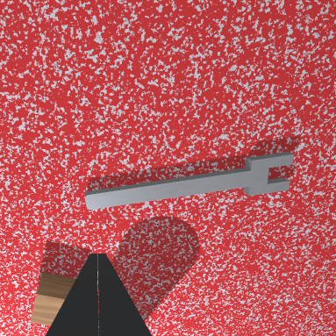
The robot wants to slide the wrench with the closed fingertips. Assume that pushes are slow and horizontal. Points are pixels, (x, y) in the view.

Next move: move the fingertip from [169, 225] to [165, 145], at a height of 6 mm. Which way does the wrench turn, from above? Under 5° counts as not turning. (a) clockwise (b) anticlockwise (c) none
a
